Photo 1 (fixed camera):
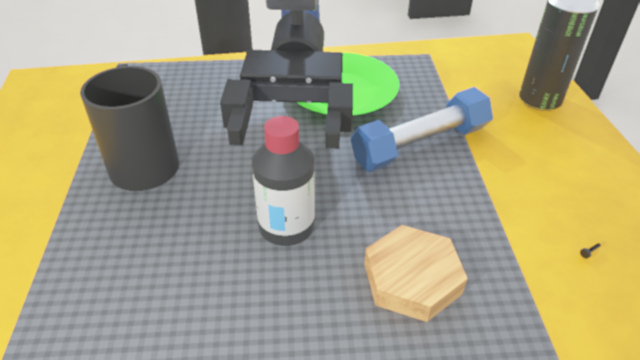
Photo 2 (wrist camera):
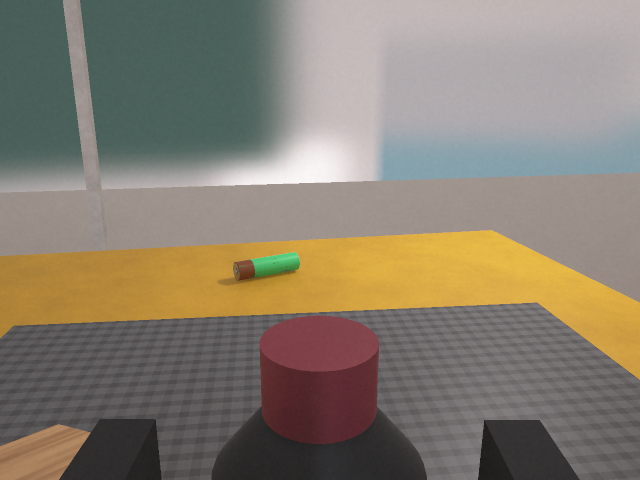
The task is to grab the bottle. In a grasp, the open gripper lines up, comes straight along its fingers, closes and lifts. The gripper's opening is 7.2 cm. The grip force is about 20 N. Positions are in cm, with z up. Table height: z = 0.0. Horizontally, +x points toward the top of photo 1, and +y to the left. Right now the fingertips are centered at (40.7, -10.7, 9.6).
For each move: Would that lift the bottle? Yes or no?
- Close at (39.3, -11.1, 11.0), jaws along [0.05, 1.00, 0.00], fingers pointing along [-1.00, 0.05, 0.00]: Yes
